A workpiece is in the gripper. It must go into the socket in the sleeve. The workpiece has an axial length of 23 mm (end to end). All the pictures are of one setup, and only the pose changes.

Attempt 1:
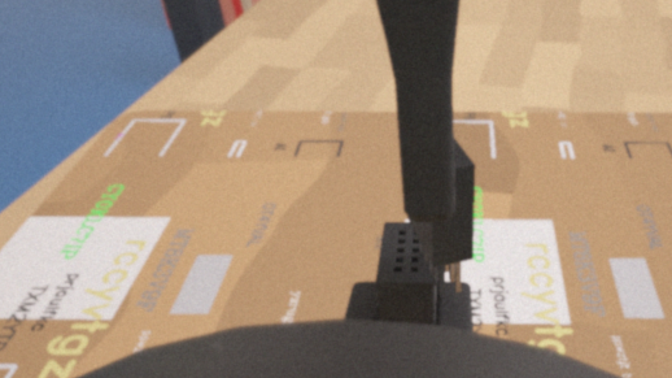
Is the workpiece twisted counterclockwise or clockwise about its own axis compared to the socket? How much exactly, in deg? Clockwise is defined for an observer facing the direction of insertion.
Counterclockwise, 19°
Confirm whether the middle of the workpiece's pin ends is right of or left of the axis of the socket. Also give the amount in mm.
Right, 5 mm
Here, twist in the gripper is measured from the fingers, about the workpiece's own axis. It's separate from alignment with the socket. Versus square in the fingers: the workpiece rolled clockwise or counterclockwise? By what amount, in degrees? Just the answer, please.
Counterclockwise, 18°
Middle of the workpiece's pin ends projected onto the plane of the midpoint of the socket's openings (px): (439, 273)
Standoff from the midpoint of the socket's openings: 0 mm

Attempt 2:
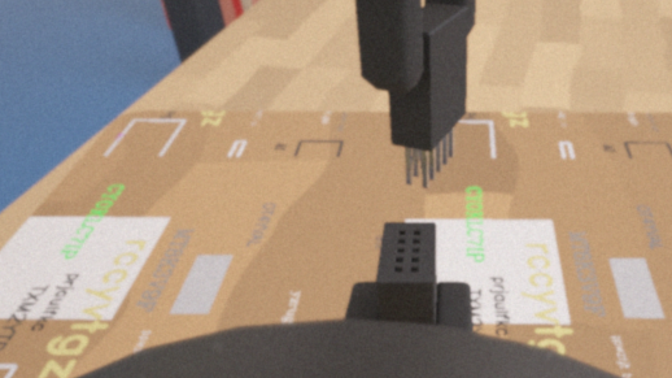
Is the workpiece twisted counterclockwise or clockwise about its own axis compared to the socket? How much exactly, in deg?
Clockwise, 21°
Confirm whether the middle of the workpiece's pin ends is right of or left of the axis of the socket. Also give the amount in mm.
Right, 4 mm
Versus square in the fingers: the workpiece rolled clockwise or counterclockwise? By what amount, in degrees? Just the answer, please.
Clockwise, 1°
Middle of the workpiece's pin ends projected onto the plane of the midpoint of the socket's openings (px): (432, 251)
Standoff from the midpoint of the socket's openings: 15 mm

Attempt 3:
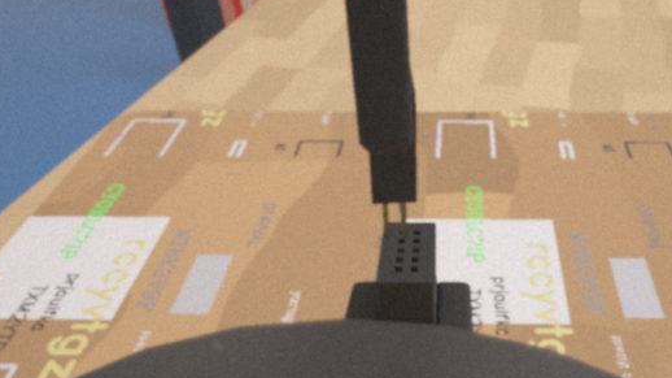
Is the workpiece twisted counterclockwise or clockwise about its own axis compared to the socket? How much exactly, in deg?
Counterclockwise, 7°
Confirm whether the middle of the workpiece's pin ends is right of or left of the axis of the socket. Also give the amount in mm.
Left, 2 mm
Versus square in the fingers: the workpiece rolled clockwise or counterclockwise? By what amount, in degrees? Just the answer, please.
0°
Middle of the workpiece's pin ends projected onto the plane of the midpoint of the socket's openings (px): (397, 269)
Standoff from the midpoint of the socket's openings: 10 mm
